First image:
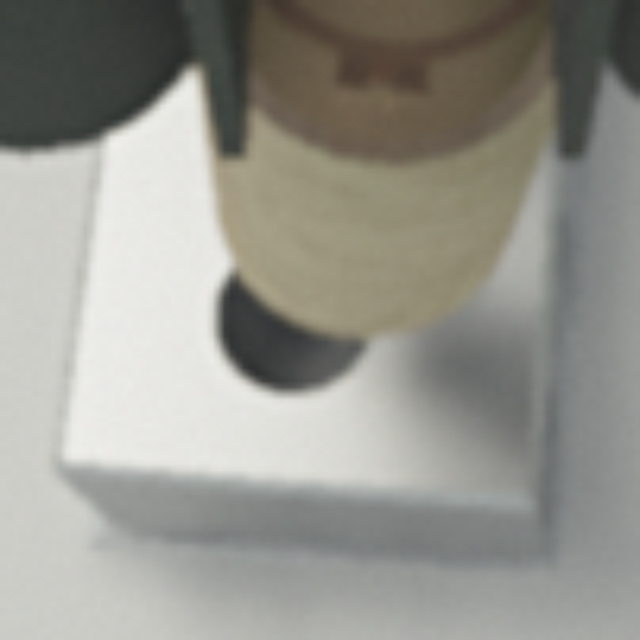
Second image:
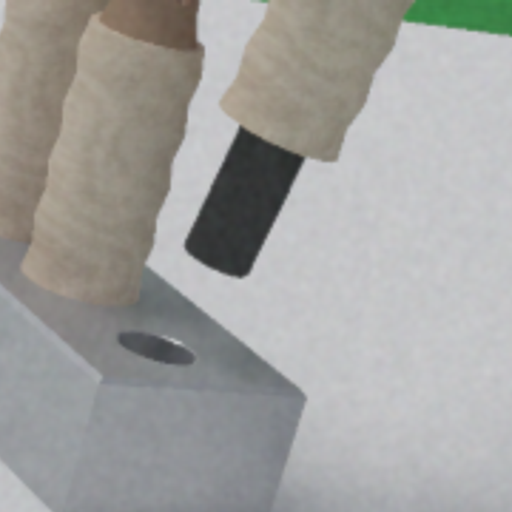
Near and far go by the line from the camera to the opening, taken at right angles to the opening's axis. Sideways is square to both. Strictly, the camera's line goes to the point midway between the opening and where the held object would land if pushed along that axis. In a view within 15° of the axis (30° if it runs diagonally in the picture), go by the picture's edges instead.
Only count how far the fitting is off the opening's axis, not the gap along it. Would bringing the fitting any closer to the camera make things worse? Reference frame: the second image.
No
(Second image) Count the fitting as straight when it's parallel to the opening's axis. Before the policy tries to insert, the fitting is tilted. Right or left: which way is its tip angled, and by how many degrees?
Left, 9 degrees
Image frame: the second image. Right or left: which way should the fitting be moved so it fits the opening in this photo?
left
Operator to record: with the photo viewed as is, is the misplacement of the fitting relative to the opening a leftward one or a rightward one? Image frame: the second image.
Rightward
